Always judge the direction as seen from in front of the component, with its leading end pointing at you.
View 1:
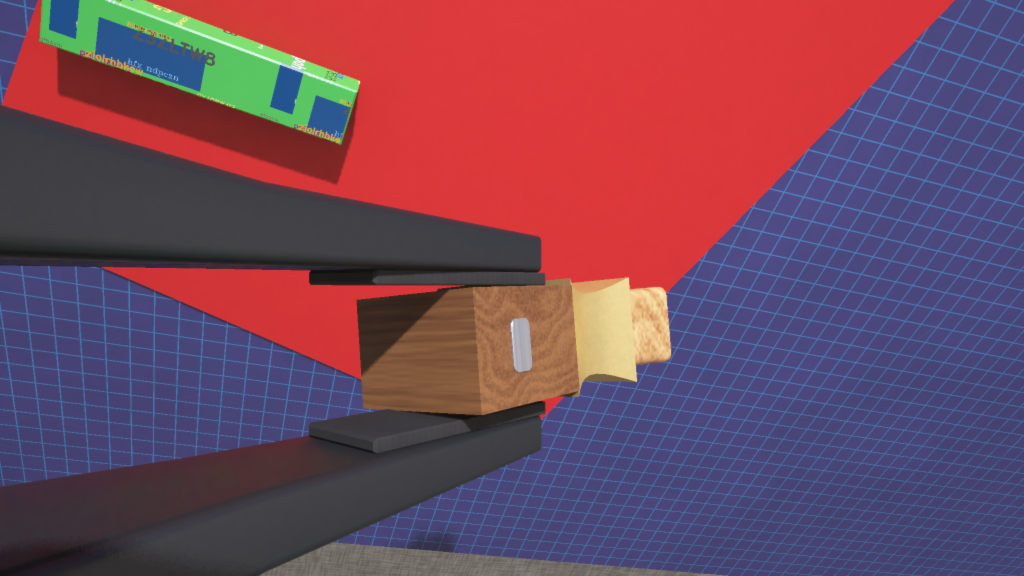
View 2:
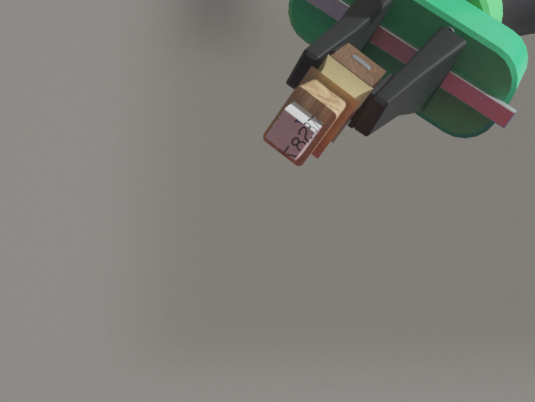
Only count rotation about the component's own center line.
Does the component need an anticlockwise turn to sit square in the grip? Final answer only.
yes

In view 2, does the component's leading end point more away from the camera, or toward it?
toward
